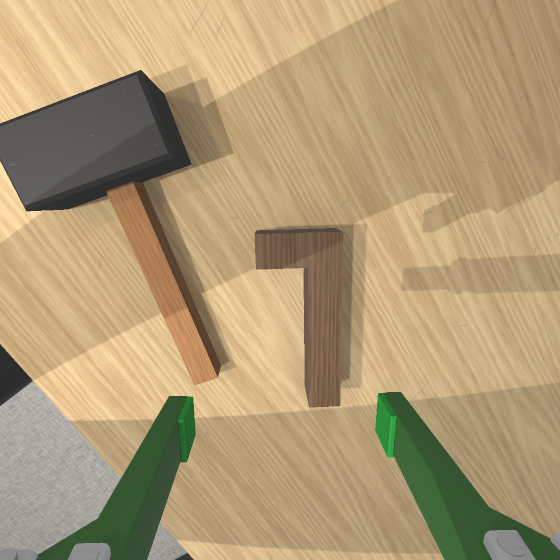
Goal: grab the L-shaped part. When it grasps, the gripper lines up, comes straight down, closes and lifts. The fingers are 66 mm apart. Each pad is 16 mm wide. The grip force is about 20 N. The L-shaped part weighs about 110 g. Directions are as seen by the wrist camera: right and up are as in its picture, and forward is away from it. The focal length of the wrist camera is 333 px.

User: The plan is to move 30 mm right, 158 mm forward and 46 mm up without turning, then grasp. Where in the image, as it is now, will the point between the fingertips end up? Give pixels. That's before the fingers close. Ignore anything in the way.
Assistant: (318, 283)

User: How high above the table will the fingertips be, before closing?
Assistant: 19 mm

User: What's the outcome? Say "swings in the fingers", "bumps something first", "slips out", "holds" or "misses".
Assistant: holds

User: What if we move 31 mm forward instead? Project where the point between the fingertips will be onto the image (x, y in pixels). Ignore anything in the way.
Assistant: (284, 386)

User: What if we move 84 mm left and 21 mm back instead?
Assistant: (7, 441)

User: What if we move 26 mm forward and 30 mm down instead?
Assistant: (285, 456)
